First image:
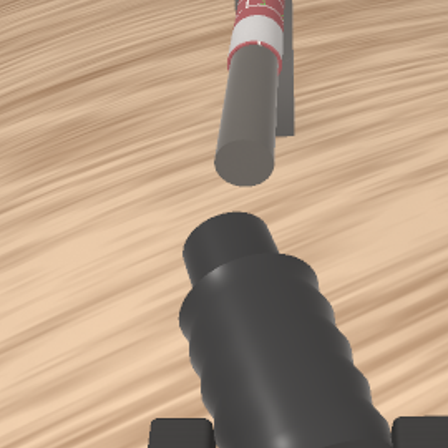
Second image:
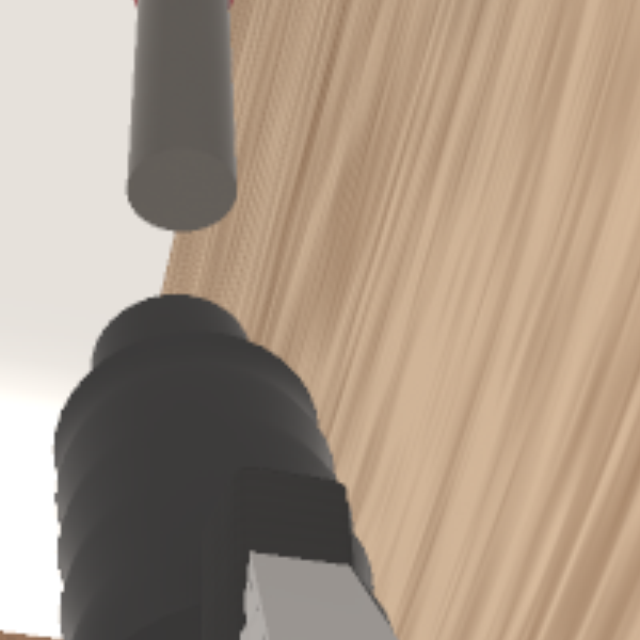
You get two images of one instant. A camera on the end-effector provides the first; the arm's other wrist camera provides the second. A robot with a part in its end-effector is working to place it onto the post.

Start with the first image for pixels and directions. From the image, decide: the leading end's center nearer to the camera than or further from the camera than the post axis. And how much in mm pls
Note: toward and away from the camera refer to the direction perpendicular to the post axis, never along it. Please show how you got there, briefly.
The first image: leading end at (226, 245), post at (244, 163)
The second image: leading end at (171, 364), post at (182, 191)
Let g be the gap along the axis, d the offset away from the first image's camera, and s the offset to the right in the first image
s ≈ -2.3 mm
In the first image it looks 18.7 mm out along the axis: 0.61 g + 0.79 d + 0.01 s = 18.7
In the second image it looks -1.1 mm across the axis (right is positive): 0.92 d + 0.4 s = -1.1
Solving: g = 30.9 mm, d = -0.2 mm
=> nearer, 0.2 mm
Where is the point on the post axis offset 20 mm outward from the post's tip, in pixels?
(239, 214)
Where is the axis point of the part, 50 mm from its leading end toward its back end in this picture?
(300, 434)
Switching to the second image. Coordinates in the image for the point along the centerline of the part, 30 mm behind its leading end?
(198, 509)
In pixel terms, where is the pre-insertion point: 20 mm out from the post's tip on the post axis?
(181, 290)
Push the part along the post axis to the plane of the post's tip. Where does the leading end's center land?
(173, 202)
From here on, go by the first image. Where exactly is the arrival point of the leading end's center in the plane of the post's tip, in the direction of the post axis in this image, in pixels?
(235, 162)
